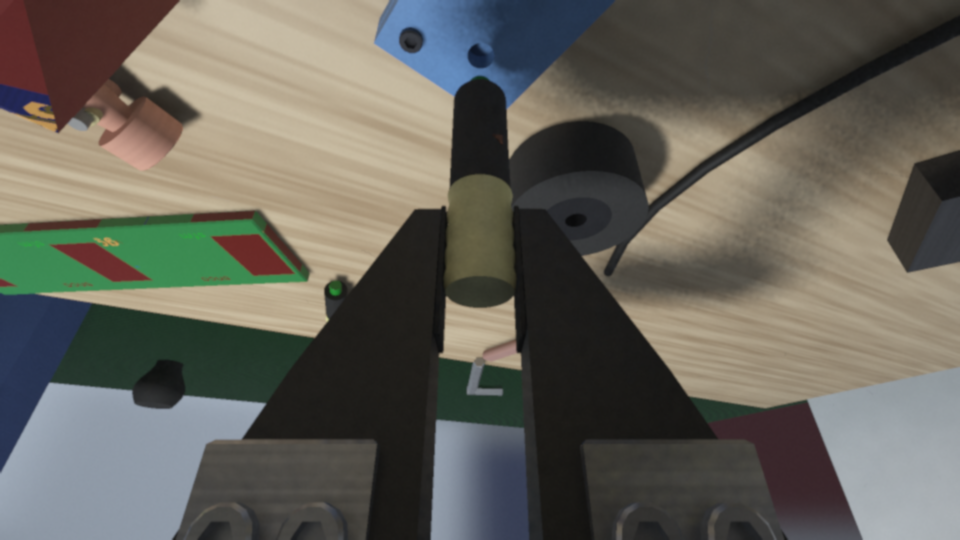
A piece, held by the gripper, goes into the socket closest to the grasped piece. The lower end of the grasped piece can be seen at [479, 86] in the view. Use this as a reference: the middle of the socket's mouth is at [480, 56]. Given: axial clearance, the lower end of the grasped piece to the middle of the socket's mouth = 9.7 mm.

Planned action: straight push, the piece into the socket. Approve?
Yes. It's lined up and straight, so slide it straight in.
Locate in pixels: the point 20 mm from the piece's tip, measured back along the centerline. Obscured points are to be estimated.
[479, 159]
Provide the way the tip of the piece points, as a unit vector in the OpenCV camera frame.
[0.00, -0.86, 0.51]
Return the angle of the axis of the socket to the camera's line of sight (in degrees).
32
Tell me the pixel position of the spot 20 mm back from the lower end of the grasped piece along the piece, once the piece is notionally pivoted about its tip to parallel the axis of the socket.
[479, 159]
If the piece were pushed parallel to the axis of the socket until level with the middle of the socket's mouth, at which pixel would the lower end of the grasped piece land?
[480, 57]
